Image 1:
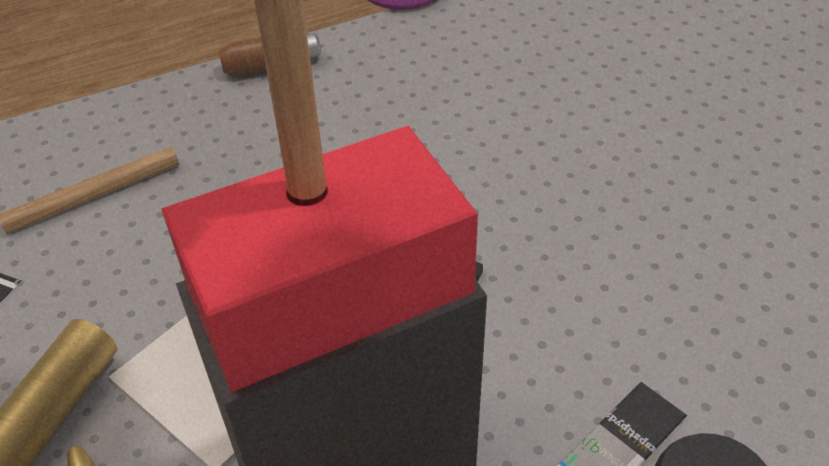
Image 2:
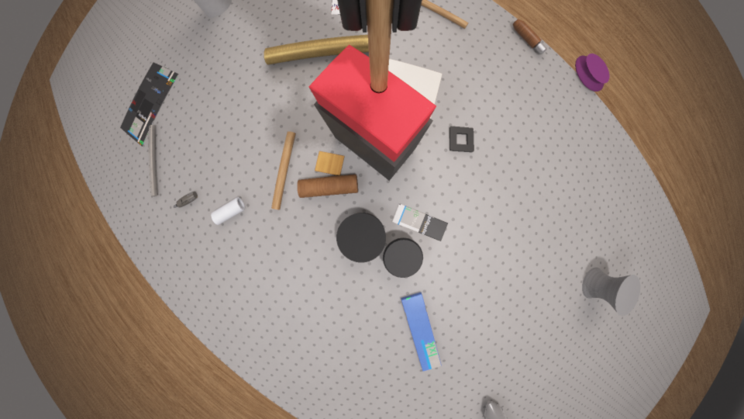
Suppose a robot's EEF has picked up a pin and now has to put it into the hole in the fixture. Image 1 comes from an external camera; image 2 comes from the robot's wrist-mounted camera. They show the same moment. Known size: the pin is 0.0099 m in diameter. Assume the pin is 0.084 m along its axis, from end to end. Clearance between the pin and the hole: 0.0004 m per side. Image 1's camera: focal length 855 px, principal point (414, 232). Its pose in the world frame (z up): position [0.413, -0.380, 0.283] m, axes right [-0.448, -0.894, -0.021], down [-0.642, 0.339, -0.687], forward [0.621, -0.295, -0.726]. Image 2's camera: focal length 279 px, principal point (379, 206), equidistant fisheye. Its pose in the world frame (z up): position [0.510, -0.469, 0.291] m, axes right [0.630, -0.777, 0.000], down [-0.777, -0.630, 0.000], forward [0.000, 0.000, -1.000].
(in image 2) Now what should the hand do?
It's lined up and straight, so slide it straight in.
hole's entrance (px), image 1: (306, 191)
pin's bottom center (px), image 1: (306, 185)
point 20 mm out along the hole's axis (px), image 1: (297, 130)
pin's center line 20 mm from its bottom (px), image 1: (297, 123)
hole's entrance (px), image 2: (378, 85)
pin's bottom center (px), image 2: (379, 84)
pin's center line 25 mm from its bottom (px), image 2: (379, 64)
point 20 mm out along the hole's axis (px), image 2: (378, 70)
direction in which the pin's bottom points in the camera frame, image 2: [0.00, 0.00, 1.00]
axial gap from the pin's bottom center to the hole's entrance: 1.9 mm
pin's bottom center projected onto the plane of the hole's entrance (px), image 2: (379, 85)
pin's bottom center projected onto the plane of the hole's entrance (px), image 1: (307, 191)
